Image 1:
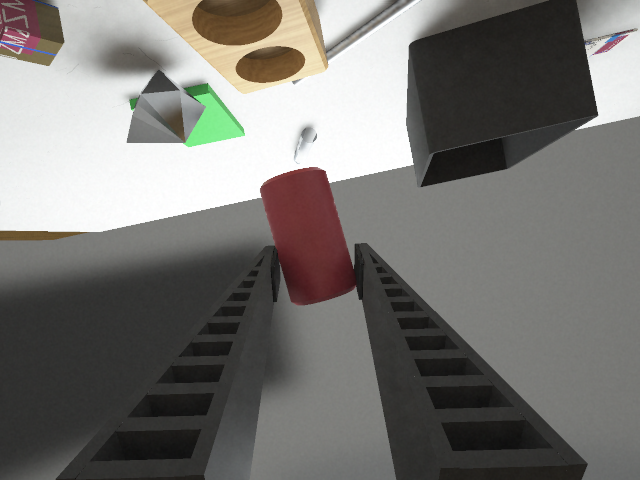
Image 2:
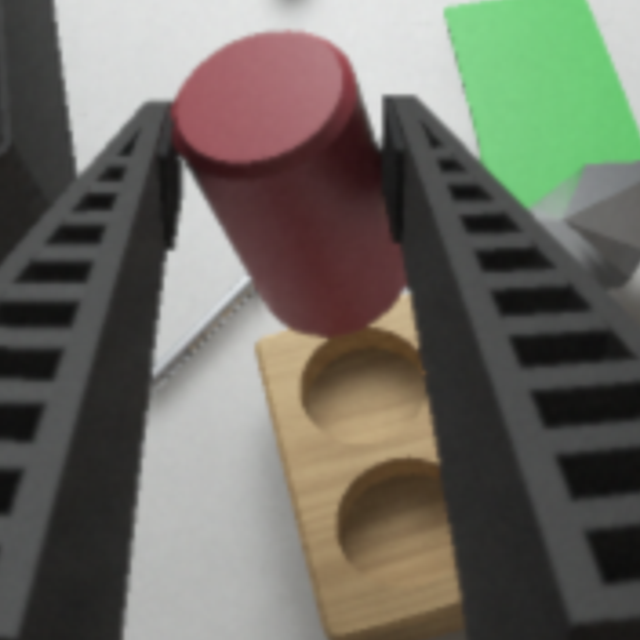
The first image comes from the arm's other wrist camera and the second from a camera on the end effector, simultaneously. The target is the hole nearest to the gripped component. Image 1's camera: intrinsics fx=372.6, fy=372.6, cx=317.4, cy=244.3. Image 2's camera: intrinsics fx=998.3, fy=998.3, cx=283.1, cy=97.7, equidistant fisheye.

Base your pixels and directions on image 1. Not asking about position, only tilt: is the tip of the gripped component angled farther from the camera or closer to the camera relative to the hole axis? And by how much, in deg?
0°
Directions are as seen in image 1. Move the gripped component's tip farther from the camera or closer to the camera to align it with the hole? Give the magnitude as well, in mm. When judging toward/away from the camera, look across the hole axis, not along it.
1 mm closer
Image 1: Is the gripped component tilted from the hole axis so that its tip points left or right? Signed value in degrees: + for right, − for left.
-5
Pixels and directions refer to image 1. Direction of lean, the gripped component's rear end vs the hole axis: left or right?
Right
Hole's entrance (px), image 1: [270, 66]
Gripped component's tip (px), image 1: [291, 177]
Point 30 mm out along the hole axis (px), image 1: [283, 131]
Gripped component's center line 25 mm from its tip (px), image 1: [306, 230]
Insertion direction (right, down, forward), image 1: [-0.18, -0.98, 0.01]
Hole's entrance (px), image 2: [363, 383]
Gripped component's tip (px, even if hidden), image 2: [336, 273]
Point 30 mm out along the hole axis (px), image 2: [349, 326]
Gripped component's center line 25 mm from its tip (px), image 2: [306, 203]
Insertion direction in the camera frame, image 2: [0.17, 0.65, 0.74]
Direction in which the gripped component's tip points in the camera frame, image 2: [0.26, 0.64, 0.72]
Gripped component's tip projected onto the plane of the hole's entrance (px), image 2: [363, 379]
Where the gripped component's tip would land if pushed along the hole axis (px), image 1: [271, 67]
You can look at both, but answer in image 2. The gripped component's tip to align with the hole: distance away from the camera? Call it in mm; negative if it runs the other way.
-1
